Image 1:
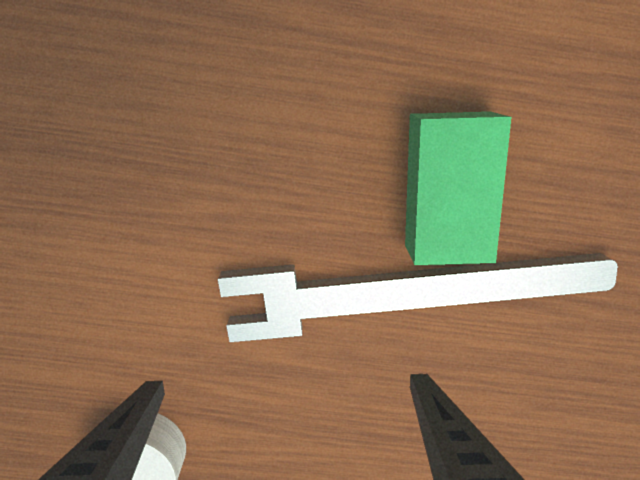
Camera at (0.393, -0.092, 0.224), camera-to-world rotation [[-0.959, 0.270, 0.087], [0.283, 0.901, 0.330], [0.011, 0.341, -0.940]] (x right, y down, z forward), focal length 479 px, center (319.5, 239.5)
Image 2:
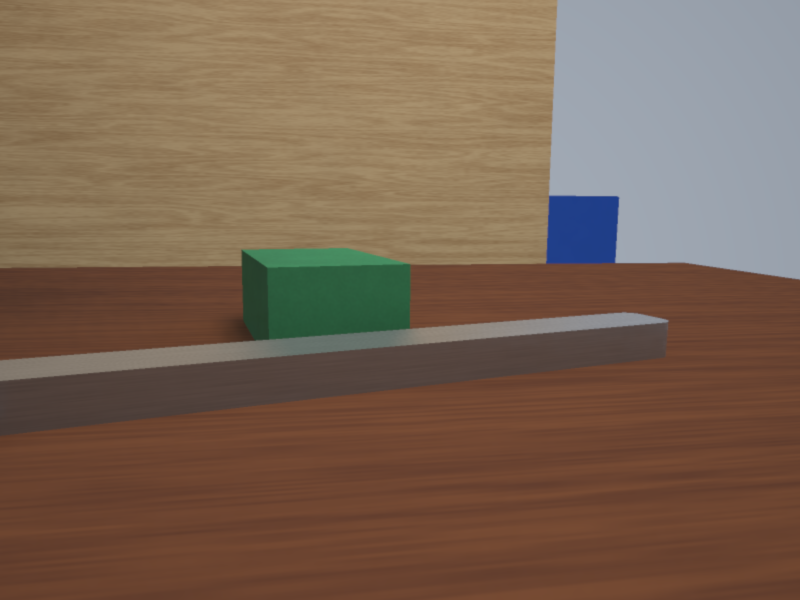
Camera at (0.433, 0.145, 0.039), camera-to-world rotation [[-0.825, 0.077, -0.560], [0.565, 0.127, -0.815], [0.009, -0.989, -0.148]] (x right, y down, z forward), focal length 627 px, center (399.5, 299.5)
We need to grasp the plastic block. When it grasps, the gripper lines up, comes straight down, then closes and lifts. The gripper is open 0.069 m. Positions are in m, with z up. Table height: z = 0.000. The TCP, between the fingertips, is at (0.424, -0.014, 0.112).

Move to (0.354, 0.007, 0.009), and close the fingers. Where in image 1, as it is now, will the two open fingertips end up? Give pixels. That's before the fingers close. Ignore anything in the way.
(379, 253) and (522, 249)

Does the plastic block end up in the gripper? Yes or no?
Yes
